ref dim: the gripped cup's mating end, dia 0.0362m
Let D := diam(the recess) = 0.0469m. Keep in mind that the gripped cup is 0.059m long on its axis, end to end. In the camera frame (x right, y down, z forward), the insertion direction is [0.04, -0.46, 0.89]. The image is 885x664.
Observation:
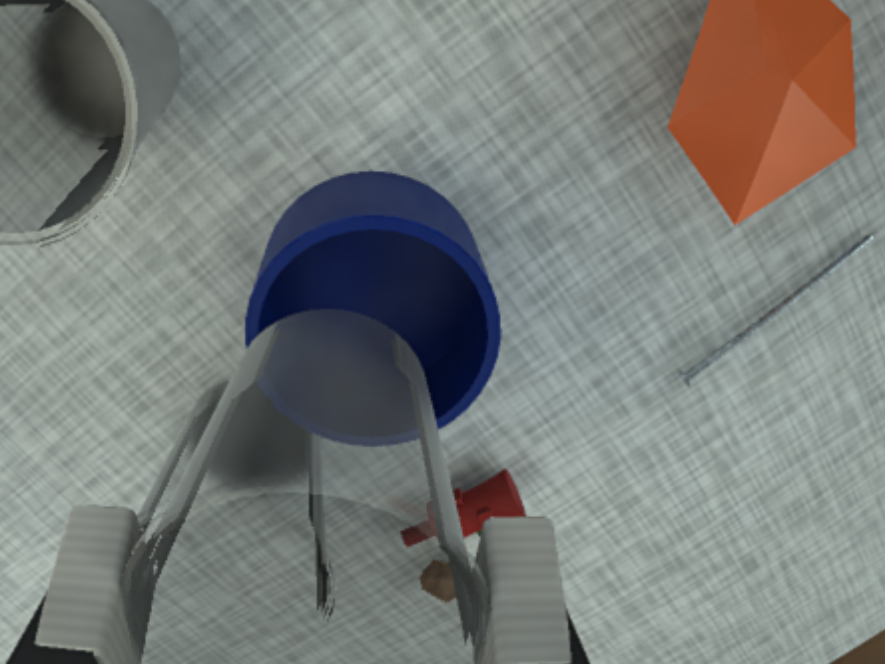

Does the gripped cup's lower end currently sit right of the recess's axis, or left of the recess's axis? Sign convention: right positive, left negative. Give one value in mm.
-7.9
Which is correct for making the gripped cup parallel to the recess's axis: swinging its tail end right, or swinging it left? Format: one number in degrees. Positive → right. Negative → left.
1
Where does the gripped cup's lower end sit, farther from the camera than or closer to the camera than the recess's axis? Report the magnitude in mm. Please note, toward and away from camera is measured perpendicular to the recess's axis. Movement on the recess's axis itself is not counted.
farther, 3.8 mm
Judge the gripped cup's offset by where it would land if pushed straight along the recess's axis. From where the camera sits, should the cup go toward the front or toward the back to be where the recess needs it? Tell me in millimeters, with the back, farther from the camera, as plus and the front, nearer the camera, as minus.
-3.8 mm
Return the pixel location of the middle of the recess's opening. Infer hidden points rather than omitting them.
(373,339)
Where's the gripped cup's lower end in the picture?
(330,398)
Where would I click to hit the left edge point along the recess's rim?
(257,336)
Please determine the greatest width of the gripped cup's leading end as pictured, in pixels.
193 px
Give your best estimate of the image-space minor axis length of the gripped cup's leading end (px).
166 px
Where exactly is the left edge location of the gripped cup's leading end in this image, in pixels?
(234,393)
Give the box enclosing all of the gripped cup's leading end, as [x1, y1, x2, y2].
[234, 309, 427, 476]
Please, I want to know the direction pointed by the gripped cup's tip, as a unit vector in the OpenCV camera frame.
[0.06, -0.47, 0.88]
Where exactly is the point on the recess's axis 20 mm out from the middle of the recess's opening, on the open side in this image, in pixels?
(373,388)
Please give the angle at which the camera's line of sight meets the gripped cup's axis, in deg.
31°
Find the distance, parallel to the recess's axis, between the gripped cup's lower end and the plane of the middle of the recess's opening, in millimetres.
17.3 mm
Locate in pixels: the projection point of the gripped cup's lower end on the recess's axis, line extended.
(373,381)
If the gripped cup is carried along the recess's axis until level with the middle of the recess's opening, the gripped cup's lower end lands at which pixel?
(333,355)
